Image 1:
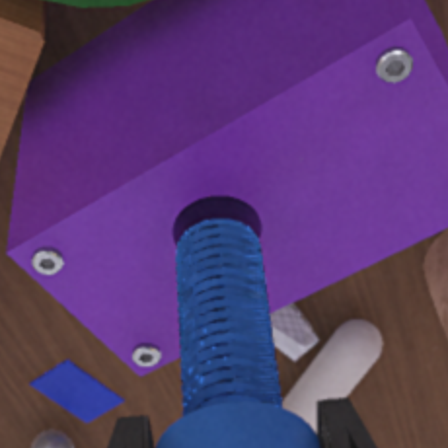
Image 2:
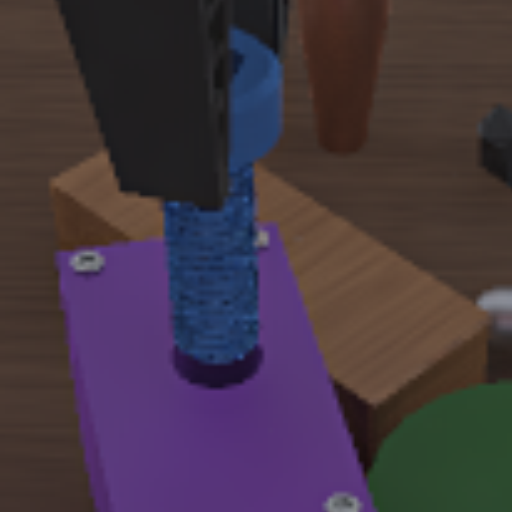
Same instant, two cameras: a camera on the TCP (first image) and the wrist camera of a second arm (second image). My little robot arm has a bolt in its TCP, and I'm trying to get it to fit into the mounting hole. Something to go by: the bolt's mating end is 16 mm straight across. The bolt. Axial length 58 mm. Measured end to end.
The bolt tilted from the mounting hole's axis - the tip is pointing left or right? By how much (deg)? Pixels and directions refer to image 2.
0°
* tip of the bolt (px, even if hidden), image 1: (218, 250)
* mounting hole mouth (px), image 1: (217, 231)
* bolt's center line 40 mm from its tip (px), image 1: (233, 421)
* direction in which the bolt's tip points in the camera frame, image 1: [-0.03, -0.73, 0.68]
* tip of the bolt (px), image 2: (216, 334)
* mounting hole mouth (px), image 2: (217, 356)
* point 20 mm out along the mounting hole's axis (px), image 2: (212, 274)
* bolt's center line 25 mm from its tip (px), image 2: (210, 227)
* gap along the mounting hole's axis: 5.4 mm
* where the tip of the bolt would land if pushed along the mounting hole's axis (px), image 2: (217, 356)
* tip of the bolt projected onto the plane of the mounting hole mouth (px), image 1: (216, 230)
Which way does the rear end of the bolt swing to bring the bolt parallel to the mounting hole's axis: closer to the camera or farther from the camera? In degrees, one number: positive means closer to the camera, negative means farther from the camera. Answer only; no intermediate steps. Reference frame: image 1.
0
